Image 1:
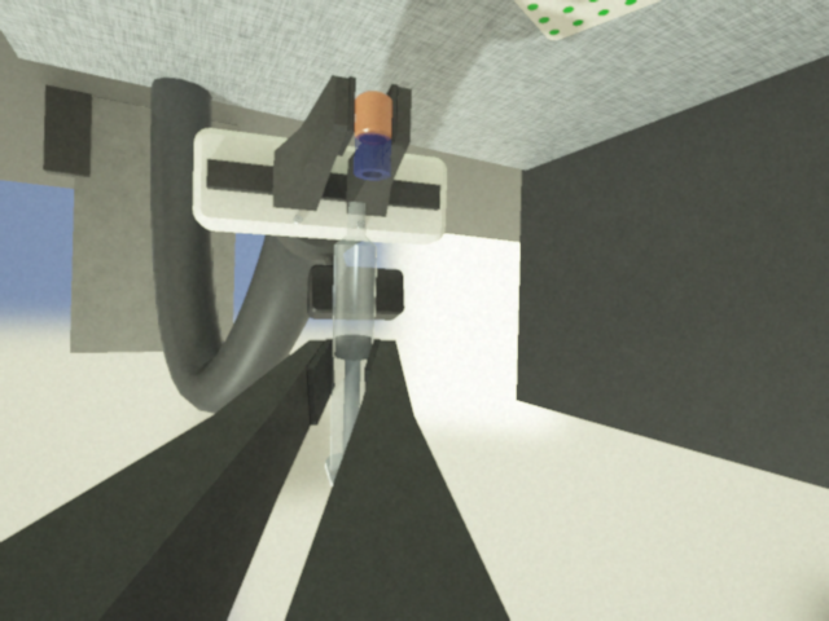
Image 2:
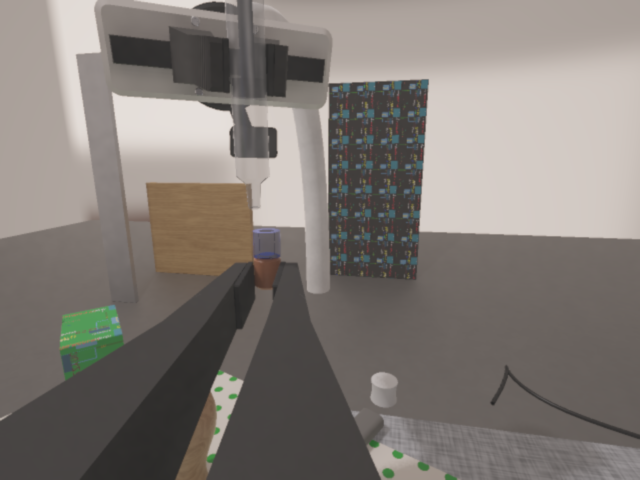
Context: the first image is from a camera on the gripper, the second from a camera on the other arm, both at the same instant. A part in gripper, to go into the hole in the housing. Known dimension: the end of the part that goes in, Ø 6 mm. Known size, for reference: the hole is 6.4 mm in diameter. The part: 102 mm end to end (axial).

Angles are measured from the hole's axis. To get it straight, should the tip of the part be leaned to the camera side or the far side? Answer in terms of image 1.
Lean it 8° to the far side.

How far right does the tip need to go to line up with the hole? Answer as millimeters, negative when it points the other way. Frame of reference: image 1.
4.5

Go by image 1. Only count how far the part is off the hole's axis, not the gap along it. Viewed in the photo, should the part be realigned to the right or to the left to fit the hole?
Right

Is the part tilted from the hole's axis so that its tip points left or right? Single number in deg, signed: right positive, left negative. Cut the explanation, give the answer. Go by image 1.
1
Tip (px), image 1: (357, 203)
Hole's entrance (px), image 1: (372, 174)
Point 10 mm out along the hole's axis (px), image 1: (371, 207)
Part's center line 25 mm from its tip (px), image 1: (354, 285)
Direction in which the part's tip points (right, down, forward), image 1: [0.04, -0.99, -0.12]
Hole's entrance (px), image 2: (266, 230)
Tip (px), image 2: (254, 208)
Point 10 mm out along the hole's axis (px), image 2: (265, 206)
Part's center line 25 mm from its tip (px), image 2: (251, 144)
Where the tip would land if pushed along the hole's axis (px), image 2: (255, 230)
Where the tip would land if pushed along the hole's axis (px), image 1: (357, 172)

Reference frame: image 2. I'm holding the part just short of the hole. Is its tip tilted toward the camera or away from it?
Away from the camera.

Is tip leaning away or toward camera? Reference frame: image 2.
away
